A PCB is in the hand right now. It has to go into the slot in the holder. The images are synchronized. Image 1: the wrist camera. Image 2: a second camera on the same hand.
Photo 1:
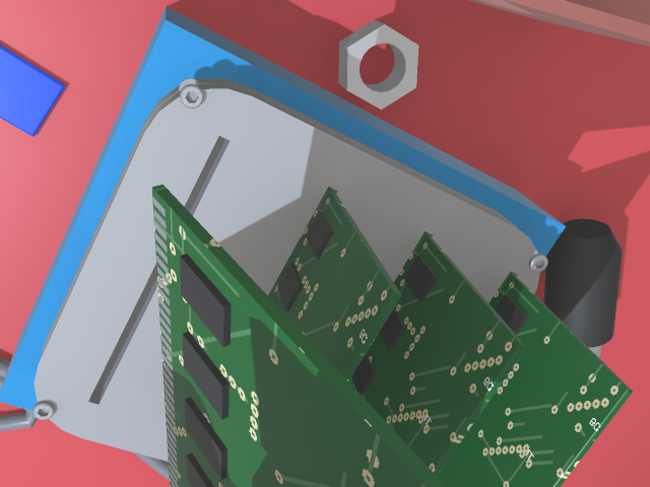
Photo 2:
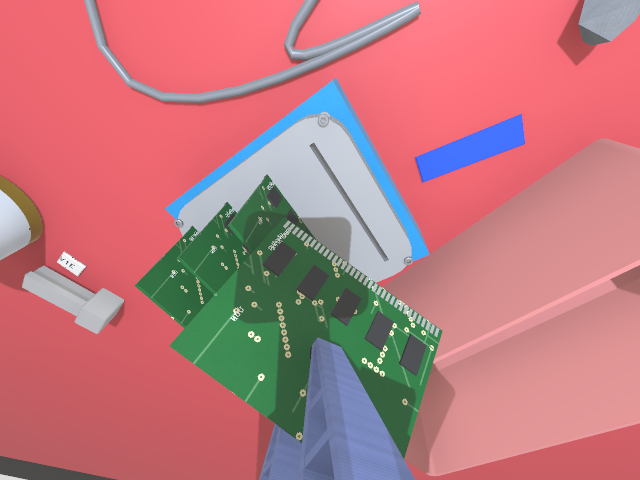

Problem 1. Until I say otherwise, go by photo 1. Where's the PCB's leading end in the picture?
[166, 369]
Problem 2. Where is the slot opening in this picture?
[154, 279]
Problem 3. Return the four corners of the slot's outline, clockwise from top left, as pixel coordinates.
[217, 138], [228, 143], [99, 402], [89, 399]
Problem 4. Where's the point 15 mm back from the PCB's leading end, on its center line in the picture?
[210, 432]
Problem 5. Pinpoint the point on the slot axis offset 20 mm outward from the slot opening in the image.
[153, 323]
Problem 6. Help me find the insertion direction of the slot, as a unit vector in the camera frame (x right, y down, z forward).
[-0.20, -0.40, 0.89]
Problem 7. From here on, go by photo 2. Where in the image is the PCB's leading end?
[362, 274]
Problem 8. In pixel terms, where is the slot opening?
[352, 208]
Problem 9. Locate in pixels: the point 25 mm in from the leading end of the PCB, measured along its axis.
[331, 328]
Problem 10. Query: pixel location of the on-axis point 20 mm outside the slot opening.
[352, 227]
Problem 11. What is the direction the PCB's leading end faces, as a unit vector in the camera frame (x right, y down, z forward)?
[0.49, -0.67, 0.55]
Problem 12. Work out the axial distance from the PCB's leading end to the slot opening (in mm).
46.3
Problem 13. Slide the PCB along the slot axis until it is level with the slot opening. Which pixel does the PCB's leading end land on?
[359, 218]
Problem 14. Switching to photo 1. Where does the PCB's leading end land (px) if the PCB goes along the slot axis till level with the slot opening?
[167, 253]
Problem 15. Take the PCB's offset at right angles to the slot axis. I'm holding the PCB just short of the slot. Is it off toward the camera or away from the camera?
It's off toward the camera.
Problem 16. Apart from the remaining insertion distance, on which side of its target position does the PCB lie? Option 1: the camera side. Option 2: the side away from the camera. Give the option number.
1
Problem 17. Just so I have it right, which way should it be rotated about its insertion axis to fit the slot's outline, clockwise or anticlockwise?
Clockwise
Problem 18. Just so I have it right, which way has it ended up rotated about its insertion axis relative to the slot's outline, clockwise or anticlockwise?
Anticlockwise
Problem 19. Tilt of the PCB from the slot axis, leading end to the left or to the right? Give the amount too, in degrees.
26° left
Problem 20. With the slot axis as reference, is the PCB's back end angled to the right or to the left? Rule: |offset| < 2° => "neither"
right
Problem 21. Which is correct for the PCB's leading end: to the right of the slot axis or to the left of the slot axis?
right
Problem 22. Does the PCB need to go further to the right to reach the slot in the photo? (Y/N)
N
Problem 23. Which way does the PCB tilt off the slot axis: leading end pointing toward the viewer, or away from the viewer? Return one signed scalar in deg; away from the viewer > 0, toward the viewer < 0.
-12
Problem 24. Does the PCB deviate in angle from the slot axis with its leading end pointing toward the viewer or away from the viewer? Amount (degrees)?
12° toward
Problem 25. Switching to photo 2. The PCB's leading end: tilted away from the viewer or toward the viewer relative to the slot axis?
toward
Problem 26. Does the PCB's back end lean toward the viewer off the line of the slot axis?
no
